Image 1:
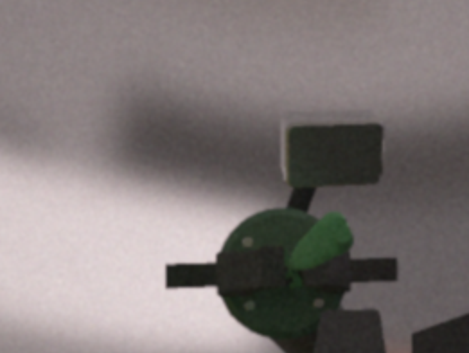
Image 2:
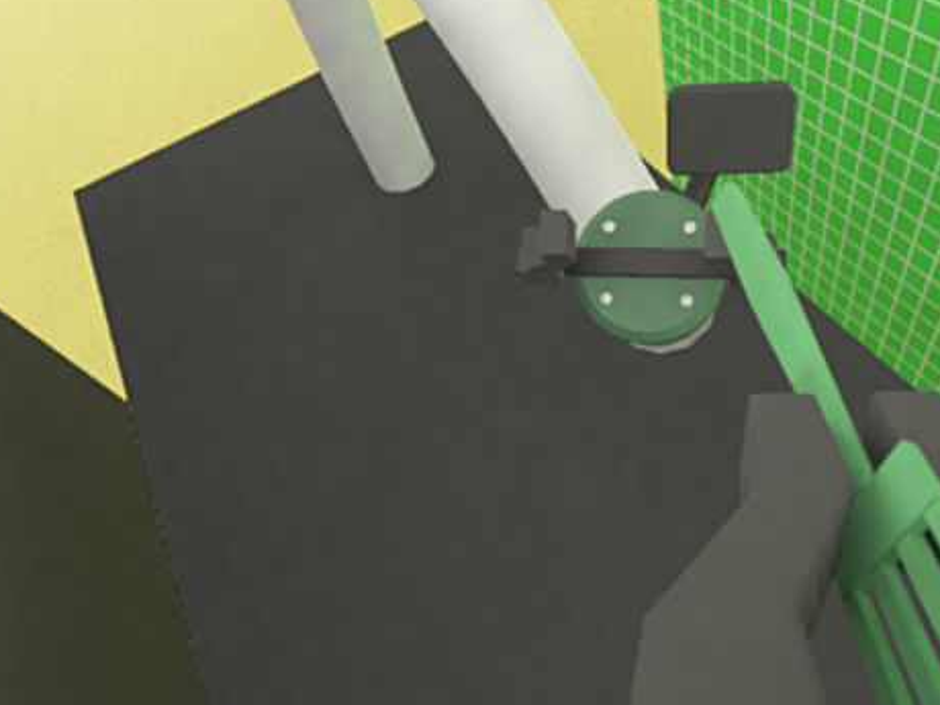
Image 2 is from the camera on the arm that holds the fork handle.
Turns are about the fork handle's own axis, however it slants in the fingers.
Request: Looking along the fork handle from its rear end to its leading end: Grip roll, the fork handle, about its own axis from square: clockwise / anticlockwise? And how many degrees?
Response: 23° clockwise
